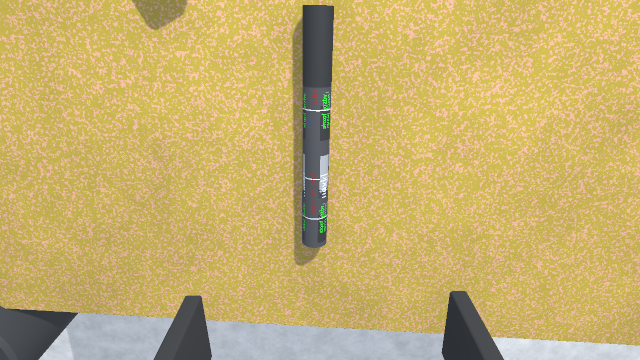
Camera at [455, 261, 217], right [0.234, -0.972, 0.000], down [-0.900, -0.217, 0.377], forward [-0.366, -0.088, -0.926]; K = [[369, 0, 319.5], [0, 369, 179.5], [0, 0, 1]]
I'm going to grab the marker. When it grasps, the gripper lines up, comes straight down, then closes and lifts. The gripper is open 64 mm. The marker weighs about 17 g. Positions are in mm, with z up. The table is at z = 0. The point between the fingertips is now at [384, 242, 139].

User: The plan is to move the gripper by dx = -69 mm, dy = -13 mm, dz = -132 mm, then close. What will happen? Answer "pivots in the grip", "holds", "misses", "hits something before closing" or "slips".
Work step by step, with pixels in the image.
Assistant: Open fingertips: [270, 261] and [365, 259]
Their height above the table: 7 mm
Way in: clear.
Between the pads: nothing. They close 4 mm to the side of it.
Answer: misses

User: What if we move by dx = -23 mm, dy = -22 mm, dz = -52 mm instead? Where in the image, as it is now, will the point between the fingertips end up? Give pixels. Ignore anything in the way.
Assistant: [361, 282]

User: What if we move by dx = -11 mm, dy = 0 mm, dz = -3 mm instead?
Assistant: [316, 344]
